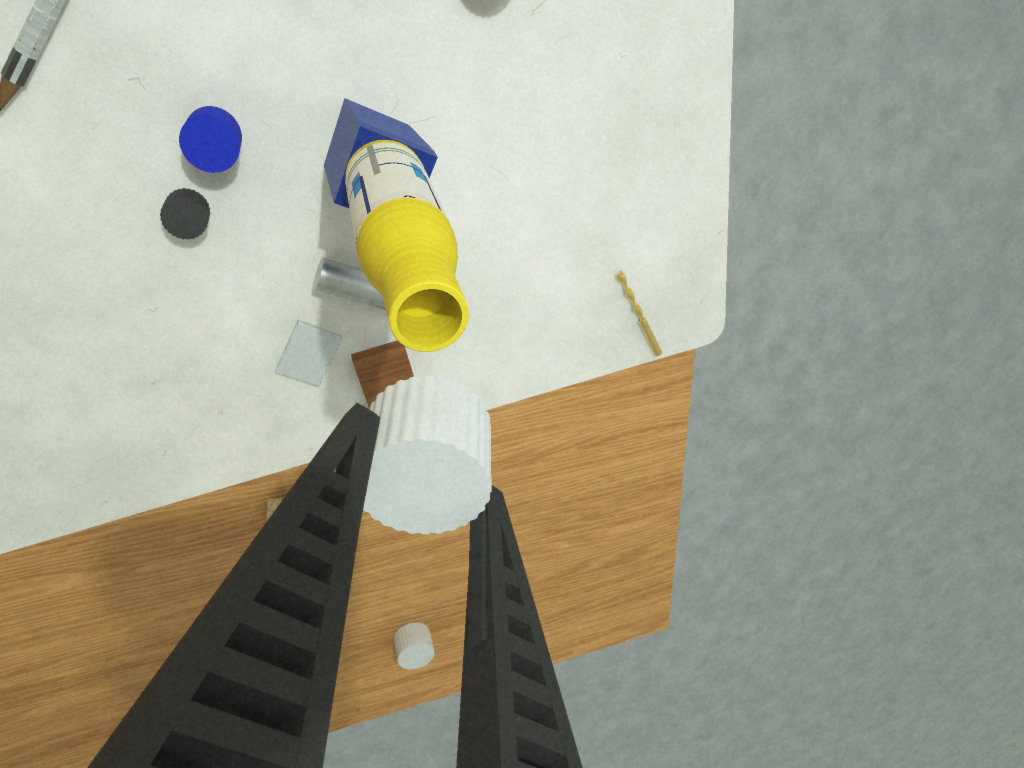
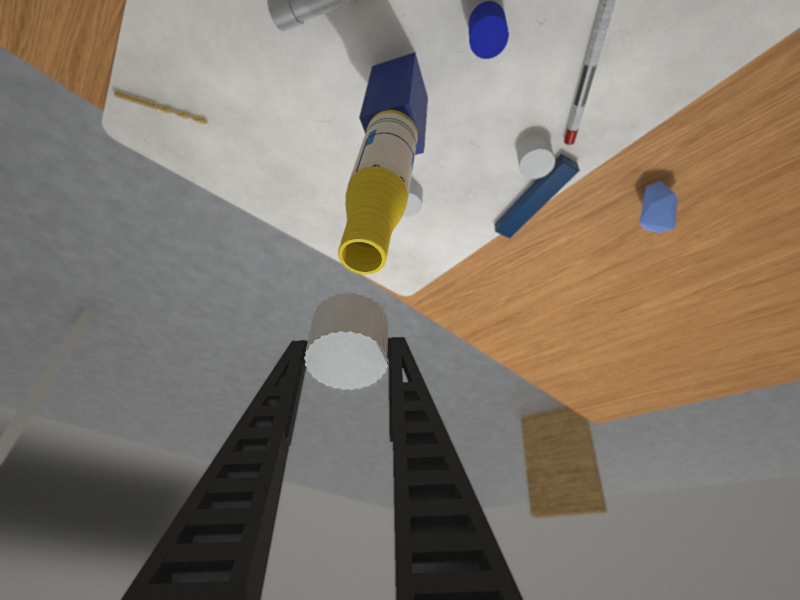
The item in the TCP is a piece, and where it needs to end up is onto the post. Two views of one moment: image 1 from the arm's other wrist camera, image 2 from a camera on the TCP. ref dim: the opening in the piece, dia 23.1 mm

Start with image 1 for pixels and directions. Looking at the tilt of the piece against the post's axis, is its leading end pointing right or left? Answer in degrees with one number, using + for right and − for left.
12.9
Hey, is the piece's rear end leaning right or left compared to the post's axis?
Left
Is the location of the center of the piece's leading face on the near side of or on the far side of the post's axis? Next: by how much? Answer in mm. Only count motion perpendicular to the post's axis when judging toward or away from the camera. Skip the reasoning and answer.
1.2 mm to the far side
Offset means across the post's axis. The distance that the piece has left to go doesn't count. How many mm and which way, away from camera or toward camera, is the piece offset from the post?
1.2 mm away from the camera.
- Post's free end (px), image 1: x=429, y=318
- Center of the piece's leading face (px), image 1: x=429, y=424
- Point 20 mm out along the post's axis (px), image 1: x=442, y=358
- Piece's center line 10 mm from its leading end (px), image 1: x=426, y=456
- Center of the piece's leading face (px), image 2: x=350, y=322
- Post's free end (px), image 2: x=361, y=257
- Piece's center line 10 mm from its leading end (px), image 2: x=348, y=341
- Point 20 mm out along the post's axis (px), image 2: x=353, y=289
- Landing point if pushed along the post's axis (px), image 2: x=368, y=246
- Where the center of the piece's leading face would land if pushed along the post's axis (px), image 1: x=405, y=329
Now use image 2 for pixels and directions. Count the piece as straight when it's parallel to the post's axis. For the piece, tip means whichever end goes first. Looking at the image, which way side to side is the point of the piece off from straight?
Left
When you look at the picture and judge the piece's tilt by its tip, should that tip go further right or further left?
The tip should go further right.
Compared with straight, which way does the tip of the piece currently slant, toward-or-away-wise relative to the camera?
Away from the camera
